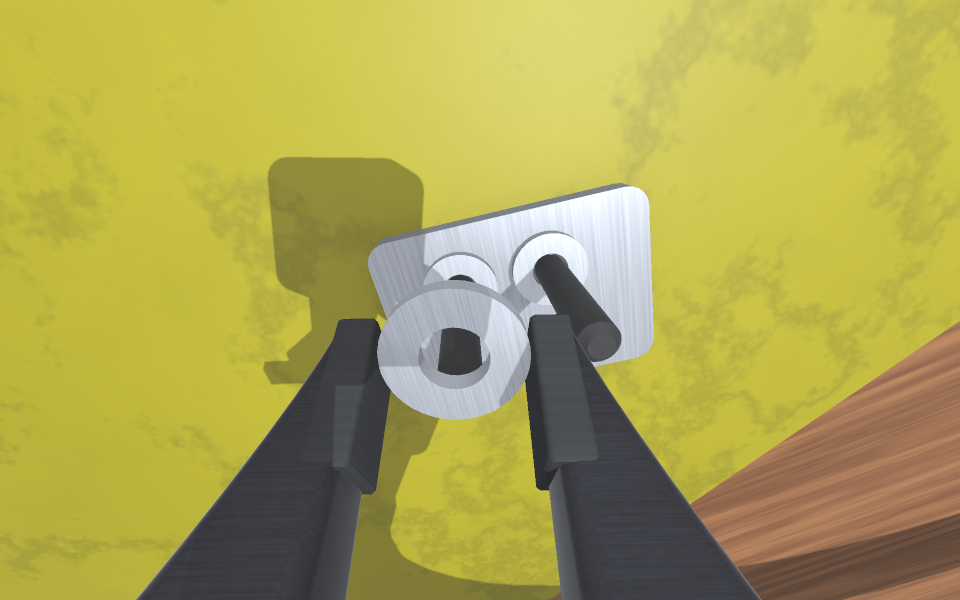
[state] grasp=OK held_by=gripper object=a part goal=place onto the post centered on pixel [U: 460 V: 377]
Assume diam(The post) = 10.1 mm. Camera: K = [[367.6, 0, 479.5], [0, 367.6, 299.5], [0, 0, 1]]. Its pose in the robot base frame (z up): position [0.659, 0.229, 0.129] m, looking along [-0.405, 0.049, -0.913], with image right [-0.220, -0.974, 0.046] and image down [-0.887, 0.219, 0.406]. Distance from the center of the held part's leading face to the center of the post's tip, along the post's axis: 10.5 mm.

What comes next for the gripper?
Swing the part's back end 2° to the right, pivoting on its leading end. Move the part 1.0 mm to the right and 14.1 mm away from the viewer. Then slide it straight on.
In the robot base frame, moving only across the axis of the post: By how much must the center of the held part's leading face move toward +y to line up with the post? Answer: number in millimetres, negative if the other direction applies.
2.6
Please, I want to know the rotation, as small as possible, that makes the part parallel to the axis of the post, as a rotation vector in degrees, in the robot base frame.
[2, -1, 0]
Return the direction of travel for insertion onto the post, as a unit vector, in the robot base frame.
[0.00, 0.00, -1.00]
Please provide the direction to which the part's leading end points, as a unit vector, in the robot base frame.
[-0.01, -0.03, -1.00]
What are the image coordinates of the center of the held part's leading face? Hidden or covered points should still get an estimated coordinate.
(455, 346)
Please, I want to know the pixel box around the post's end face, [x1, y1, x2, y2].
[446, 365, 474, 388]
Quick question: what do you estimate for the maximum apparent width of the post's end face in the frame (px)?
28
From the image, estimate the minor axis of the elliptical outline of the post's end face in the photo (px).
23
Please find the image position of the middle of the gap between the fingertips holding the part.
(456, 341)
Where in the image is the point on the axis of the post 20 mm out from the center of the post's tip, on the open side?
(459, 448)
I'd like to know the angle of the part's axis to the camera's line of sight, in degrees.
31
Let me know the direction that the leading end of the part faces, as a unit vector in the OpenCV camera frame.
[-0.01, -0.40, 0.91]
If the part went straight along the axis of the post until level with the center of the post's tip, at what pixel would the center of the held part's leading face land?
(456, 319)
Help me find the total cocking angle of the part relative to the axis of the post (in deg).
2
